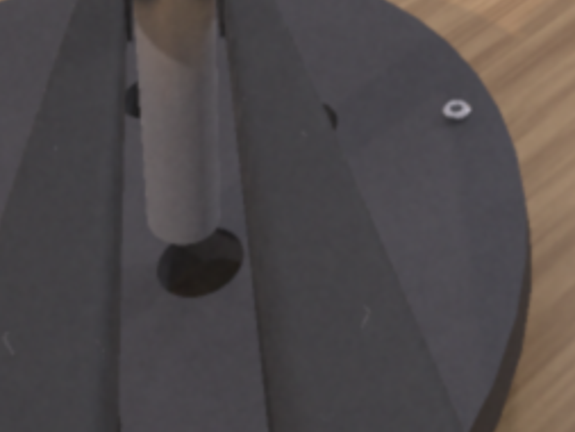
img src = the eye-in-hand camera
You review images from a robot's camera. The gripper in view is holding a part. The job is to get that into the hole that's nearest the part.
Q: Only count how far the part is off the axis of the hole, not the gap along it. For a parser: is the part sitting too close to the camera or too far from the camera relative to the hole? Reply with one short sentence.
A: It is too far from the camera.
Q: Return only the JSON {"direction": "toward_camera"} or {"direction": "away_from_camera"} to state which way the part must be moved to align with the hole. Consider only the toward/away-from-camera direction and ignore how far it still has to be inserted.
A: {"direction": "toward_camera"}
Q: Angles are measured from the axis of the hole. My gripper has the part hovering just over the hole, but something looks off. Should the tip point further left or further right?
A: Further right.
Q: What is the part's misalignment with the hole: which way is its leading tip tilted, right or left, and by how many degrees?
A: Left, 12.2 degrees
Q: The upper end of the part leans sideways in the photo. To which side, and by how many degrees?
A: Right, 12.2°
